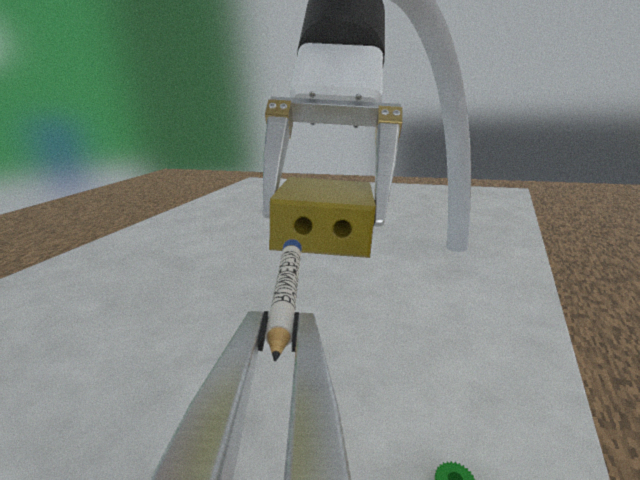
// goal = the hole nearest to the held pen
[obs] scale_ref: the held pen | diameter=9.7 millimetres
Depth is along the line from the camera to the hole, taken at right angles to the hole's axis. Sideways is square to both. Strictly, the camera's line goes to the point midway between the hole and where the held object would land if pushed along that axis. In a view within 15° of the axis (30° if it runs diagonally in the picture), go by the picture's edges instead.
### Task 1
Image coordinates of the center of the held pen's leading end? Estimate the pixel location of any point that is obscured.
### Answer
(292, 246)
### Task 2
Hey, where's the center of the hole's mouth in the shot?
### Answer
(303, 226)
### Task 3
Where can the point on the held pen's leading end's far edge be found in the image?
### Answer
(289, 252)
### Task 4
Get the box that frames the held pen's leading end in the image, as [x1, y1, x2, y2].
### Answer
[285, 240, 299, 253]
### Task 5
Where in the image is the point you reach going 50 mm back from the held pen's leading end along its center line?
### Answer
(284, 296)
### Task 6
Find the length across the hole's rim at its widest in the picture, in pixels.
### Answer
19 px
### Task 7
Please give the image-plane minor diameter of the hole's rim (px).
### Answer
18 px
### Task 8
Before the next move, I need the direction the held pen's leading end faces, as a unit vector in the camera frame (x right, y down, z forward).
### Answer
[0.00, -0.40, 0.92]
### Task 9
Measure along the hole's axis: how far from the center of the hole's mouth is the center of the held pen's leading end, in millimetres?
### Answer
22 mm
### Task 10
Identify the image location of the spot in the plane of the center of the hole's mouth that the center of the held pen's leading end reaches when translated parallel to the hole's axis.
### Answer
(297, 234)
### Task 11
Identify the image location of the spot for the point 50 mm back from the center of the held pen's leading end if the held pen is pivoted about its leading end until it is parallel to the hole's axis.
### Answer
(275, 287)
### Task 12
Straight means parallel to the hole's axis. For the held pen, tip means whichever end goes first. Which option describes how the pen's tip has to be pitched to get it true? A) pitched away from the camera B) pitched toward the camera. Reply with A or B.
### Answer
A
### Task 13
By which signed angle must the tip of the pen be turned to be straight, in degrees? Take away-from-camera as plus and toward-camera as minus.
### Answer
+3°
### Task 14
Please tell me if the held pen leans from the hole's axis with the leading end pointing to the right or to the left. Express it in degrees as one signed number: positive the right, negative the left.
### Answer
-6
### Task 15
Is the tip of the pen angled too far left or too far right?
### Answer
Too far left
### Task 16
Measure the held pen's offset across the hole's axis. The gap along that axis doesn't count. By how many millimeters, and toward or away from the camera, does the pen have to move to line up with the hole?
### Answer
6 mm toward the camera.
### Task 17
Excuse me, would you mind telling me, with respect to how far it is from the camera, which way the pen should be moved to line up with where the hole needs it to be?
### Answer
Nearer the camera
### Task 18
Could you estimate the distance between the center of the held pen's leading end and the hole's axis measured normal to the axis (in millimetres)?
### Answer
6 mm
